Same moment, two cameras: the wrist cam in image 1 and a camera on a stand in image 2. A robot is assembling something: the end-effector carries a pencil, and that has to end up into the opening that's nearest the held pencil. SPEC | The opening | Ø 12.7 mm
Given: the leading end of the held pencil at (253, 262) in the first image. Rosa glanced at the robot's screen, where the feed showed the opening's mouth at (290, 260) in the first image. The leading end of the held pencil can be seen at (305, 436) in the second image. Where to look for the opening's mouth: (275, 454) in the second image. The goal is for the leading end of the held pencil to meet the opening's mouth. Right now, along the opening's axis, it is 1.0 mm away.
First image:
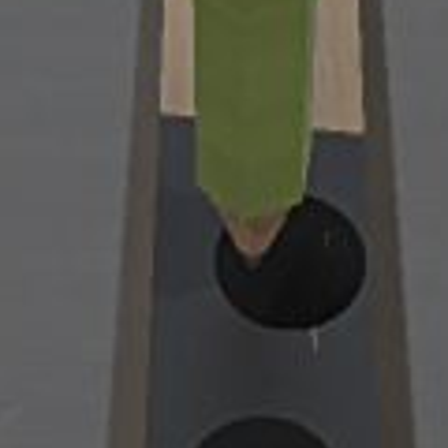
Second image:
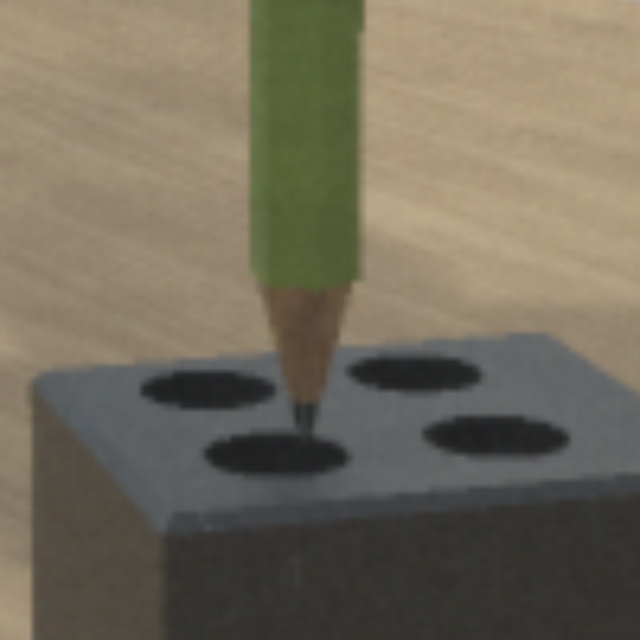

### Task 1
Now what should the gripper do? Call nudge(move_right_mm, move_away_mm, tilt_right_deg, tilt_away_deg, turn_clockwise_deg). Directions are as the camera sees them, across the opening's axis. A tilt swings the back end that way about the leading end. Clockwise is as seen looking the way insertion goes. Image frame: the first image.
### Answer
nudge(3.1, 0.8, 0, 1, 0)
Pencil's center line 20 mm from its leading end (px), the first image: (254, 125)
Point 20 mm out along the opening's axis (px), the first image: (292, 123)
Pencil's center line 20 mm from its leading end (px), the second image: (305, 210)
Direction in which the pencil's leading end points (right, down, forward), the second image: [0.03, 0.96, 0.26]
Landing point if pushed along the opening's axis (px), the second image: (305, 448)
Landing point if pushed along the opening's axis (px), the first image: (253, 268)
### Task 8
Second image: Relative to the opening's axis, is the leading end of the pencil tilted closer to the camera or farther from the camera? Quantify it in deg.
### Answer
0°
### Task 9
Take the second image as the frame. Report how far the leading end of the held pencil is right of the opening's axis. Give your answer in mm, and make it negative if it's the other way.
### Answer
2.5
